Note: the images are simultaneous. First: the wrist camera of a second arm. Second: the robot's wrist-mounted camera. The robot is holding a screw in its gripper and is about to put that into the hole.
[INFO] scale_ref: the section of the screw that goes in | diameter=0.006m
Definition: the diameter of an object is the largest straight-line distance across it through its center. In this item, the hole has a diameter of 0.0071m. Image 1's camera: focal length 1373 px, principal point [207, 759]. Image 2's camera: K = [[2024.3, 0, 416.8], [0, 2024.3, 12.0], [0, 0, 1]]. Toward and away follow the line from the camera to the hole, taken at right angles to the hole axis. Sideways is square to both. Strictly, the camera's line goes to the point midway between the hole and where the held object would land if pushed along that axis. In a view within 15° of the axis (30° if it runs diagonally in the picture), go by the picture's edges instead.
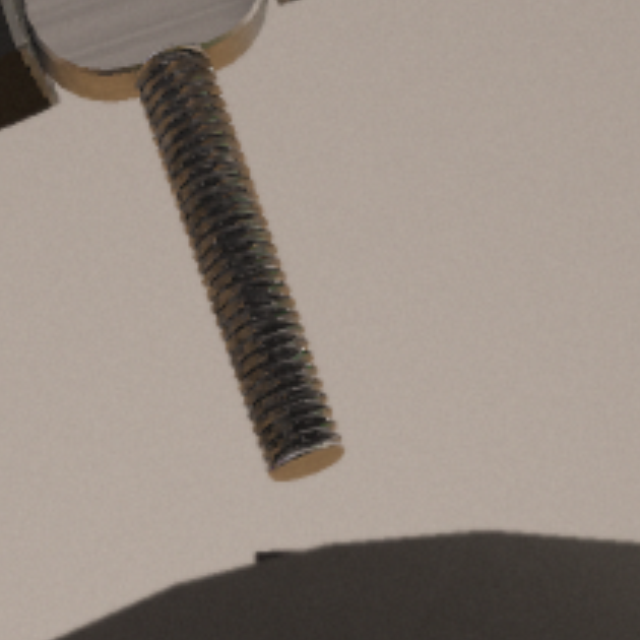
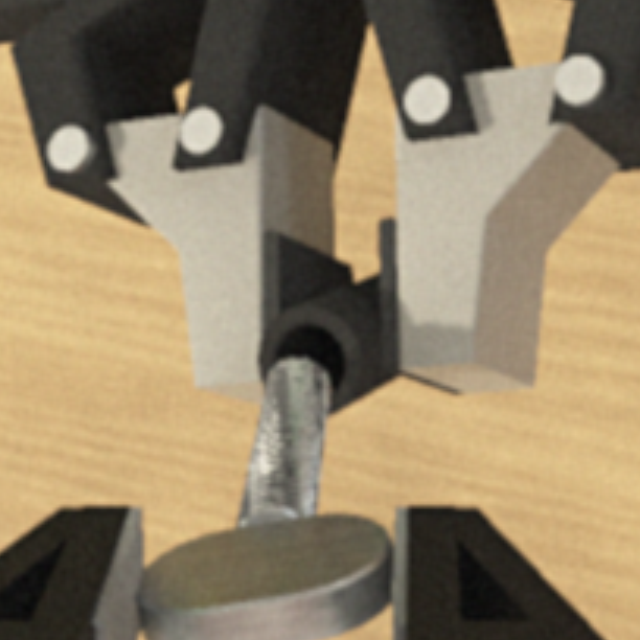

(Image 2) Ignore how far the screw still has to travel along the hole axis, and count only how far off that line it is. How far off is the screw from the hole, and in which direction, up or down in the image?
2 mm down
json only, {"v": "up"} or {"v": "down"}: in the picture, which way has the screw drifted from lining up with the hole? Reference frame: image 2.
{"v": "down"}
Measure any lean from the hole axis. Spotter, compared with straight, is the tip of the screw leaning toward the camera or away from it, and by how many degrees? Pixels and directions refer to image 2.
Away from the camera, 13.2°
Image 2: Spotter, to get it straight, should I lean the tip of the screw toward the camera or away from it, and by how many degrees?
Toward the camera, 13.2°
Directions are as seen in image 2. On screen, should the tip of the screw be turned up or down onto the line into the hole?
down
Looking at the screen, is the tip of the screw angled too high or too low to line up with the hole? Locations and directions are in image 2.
Too high
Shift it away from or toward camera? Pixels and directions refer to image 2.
Away
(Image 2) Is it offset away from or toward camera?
Toward
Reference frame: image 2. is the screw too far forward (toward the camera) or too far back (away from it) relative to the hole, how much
too far forward, 1 mm
